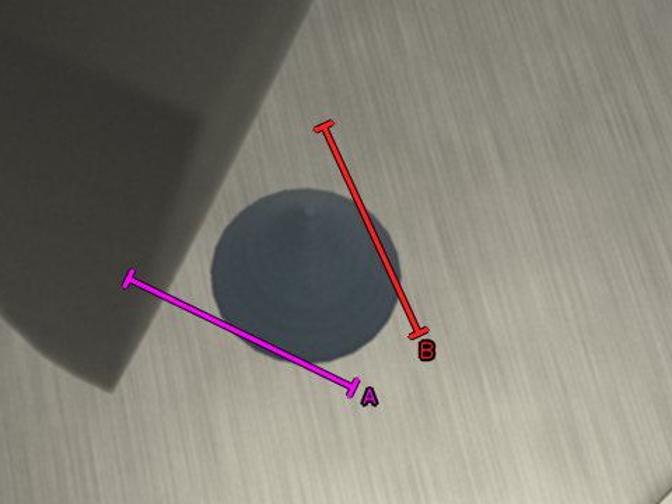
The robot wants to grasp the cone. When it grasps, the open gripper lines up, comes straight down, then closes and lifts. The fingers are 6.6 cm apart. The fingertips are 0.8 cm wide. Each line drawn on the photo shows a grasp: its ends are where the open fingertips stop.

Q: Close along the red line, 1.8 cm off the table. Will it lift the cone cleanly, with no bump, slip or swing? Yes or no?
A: No
